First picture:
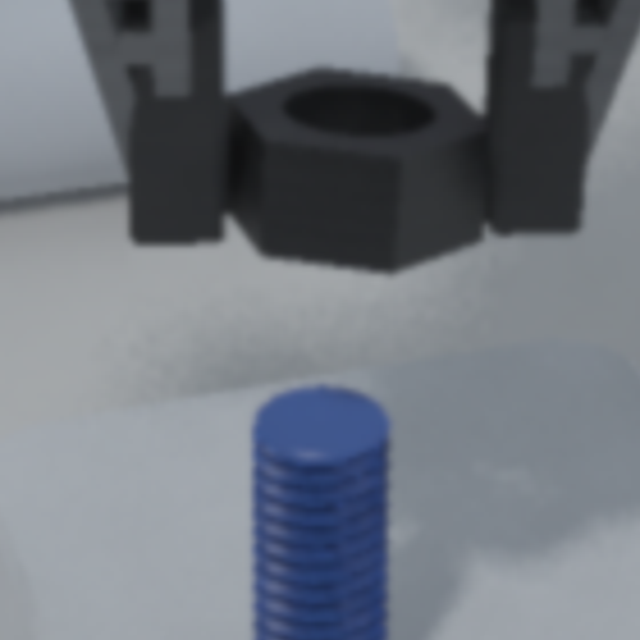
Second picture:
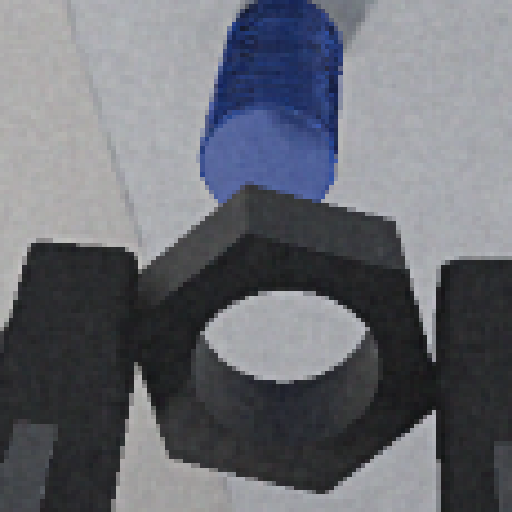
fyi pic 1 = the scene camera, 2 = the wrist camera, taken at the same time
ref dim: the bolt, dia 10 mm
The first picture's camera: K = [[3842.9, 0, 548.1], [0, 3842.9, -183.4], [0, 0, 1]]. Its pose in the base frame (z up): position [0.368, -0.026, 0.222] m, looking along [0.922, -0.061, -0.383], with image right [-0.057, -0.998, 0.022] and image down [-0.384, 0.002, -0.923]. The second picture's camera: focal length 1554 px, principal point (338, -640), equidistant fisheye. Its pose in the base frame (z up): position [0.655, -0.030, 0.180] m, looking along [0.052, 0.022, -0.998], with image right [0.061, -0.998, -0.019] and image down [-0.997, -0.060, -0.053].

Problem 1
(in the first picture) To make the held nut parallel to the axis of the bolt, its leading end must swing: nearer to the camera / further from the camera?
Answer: Further
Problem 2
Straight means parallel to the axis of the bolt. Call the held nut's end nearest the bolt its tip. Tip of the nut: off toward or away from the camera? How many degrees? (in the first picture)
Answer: Toward, 7°
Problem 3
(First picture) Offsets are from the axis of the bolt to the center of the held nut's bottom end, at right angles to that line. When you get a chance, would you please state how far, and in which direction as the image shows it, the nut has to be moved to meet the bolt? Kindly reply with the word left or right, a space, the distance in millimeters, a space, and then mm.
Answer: left 2.2 mm
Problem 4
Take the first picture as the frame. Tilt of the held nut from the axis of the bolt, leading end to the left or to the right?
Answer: Left
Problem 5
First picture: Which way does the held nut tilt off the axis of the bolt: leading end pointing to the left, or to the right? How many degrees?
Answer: Left, 3 deg
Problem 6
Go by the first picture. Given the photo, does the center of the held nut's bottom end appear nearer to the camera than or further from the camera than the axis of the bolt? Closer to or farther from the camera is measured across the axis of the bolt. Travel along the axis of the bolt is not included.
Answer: Nearer
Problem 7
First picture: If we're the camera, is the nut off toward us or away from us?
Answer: toward us
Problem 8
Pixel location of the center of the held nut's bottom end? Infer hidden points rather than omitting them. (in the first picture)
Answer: (351, 227)
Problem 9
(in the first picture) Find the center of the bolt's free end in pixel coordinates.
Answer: (320, 418)
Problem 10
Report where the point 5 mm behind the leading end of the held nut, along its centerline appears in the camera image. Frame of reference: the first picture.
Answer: (356, 158)
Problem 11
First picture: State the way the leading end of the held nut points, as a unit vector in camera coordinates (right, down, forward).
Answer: [-0.07, 0.96, 0.26]
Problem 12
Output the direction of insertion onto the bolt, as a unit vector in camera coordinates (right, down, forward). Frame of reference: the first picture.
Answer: [-0.02, 0.92, 0.38]
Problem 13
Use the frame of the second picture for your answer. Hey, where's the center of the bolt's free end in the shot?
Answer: (266, 166)
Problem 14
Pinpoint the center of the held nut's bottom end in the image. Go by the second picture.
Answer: (283, 309)
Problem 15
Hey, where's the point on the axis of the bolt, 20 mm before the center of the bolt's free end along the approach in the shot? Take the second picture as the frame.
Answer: (245, 310)
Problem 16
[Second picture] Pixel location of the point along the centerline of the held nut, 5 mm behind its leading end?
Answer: (285, 344)
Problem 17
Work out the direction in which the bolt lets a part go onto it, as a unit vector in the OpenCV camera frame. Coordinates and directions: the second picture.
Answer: [0.02, 0.05, 1.00]
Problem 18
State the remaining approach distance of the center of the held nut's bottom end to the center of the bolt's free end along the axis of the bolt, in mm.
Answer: 16.4 mm
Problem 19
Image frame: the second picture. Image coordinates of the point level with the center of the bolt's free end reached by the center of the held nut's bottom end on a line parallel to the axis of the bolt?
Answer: (295, 192)
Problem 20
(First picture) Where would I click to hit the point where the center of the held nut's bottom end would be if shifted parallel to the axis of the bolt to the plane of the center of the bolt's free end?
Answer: (351, 433)
